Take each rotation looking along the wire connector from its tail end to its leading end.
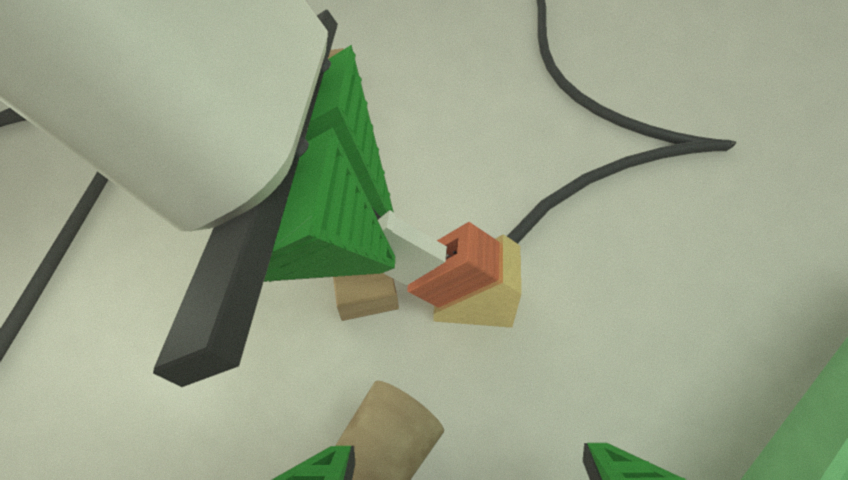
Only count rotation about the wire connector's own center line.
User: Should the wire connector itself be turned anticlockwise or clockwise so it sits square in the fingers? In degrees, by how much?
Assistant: 9° anticlockwise
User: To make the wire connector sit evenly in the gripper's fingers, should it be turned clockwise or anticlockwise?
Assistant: Anticlockwise
